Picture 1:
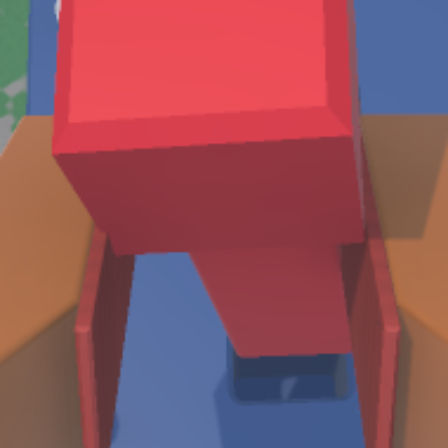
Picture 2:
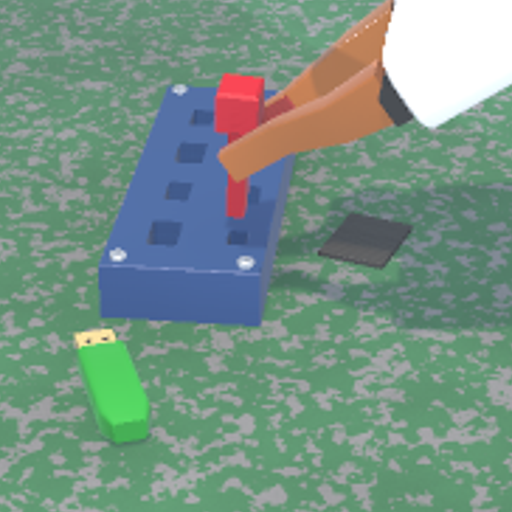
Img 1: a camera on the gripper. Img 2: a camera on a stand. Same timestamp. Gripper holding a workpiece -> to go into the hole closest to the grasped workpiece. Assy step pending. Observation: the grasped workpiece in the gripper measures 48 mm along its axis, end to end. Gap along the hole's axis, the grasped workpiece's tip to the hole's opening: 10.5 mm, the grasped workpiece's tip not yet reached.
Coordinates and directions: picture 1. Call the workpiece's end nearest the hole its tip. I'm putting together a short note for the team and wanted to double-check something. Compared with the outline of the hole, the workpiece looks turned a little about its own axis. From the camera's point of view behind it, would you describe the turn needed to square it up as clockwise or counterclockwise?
Counterclockwise
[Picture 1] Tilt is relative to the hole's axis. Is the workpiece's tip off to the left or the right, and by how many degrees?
The right, 7°
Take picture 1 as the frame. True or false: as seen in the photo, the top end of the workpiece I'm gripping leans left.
True
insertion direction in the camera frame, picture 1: [0.02, 0.43, 0.90]
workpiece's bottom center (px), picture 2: [237, 209]
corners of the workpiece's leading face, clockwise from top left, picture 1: [235, 288], [354, 282], [357, 352], [235, 357]
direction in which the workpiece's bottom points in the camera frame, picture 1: [0.15, 0.38, 0.91]
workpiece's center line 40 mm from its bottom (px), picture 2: [240, 105]
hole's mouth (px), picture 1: [289, 363]
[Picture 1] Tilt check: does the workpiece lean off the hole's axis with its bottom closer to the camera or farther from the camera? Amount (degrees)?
farther, 4 degrees
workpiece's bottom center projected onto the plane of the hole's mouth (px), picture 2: [237, 237]
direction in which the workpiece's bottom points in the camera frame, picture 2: [-0.05, 0.79, 0.61]
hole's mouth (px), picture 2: [237, 237]
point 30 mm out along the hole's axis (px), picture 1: [306, 217]
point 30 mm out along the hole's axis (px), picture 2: [237, 155]
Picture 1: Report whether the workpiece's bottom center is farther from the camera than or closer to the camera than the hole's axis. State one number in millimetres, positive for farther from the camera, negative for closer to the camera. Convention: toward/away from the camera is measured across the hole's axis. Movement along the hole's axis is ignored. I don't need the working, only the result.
+0.1
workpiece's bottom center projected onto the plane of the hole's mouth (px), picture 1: [290, 362]
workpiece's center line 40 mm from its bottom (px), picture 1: [221, 81]
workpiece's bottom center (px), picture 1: [295, 319]
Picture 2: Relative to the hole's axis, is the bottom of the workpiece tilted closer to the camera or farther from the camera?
farther
